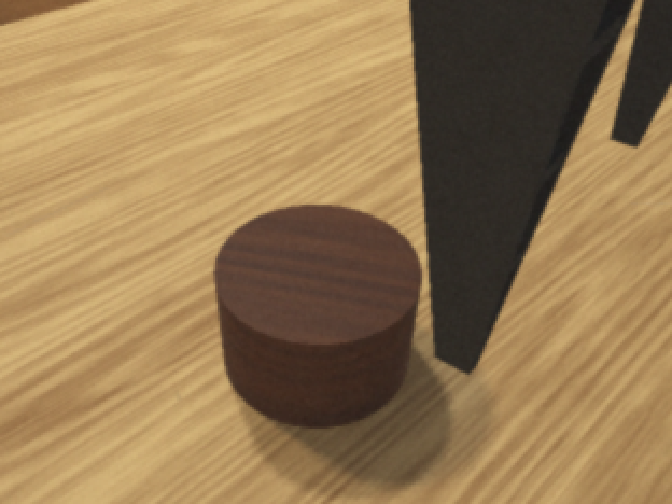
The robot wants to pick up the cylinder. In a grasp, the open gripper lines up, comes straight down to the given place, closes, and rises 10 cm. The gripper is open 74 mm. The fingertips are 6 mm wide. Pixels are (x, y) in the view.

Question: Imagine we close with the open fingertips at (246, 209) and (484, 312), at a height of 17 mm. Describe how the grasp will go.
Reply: It slips out as the fingers close.
